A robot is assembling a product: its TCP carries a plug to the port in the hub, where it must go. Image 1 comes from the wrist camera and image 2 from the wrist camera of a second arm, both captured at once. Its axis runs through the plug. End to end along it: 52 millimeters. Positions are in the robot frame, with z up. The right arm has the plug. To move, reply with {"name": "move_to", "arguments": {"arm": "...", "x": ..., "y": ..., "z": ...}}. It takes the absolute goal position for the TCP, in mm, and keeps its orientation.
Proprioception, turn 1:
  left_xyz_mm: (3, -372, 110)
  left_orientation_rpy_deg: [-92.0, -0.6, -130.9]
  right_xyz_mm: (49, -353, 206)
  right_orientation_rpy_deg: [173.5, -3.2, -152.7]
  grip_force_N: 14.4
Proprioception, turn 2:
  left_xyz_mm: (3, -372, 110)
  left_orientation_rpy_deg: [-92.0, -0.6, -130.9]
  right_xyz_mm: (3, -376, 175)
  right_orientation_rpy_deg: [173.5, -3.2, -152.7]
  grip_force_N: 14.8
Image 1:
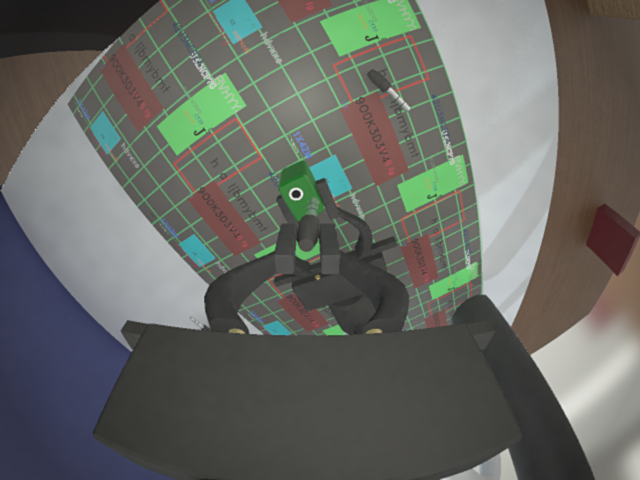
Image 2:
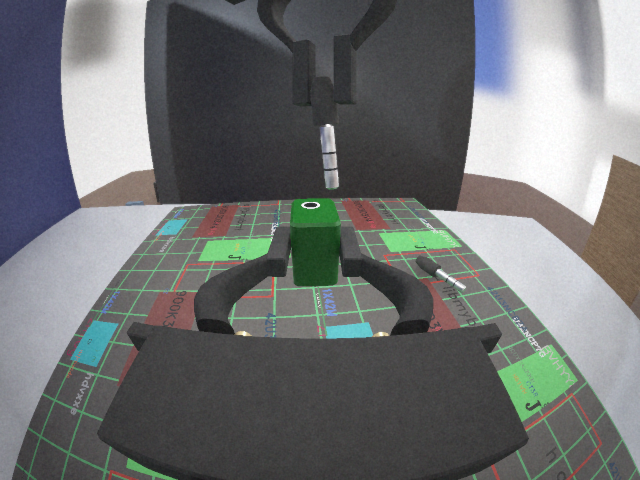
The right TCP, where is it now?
(3, -376, 175)
